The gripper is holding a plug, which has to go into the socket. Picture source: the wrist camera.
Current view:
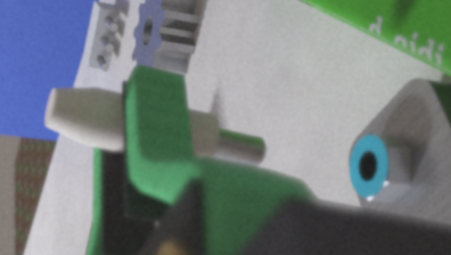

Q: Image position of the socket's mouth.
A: (368, 166)
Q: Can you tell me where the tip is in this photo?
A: (261, 152)
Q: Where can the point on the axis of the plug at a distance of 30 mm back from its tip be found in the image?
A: (105, 118)
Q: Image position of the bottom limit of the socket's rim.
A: (366, 181)
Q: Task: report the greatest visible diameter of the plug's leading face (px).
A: 21 px
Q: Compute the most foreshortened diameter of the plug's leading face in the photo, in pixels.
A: 9 px
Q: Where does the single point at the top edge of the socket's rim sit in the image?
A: (369, 150)
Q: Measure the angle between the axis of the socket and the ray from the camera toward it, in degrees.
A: 54°
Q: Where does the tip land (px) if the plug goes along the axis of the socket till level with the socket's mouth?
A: (358, 163)
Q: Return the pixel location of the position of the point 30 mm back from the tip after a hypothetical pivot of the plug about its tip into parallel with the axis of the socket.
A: (103, 134)
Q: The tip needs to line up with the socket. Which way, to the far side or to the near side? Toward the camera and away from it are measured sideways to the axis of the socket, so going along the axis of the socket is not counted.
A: near side
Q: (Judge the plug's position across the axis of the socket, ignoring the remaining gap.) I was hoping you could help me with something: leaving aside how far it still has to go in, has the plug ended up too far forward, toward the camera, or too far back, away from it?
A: back
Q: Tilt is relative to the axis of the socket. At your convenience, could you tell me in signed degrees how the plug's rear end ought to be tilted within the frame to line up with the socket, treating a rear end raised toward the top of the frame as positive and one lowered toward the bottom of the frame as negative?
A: -5°
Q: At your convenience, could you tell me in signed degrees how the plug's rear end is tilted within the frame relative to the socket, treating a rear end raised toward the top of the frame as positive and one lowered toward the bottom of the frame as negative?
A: +5°
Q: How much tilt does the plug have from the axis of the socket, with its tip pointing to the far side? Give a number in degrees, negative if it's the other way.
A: -1
